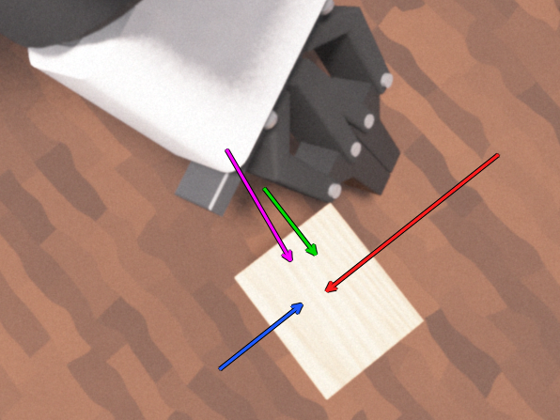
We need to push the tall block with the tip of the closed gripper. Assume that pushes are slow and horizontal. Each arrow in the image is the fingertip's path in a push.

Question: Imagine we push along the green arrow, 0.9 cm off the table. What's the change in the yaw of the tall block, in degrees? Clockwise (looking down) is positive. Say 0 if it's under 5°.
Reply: 22
